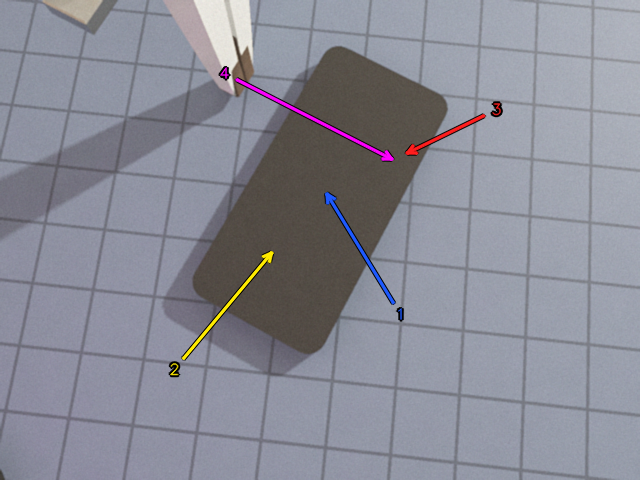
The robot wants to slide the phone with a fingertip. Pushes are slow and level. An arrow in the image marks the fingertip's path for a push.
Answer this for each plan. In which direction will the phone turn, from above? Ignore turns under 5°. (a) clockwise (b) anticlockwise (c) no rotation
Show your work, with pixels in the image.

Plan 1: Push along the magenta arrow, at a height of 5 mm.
Center of mass: (324, 193)
Path: (237, 79) to (391, 158)
Looking along the push, its line passes 32 mm left of the center of mass.
Pushing on the left turns it clockwise.
Answer: a
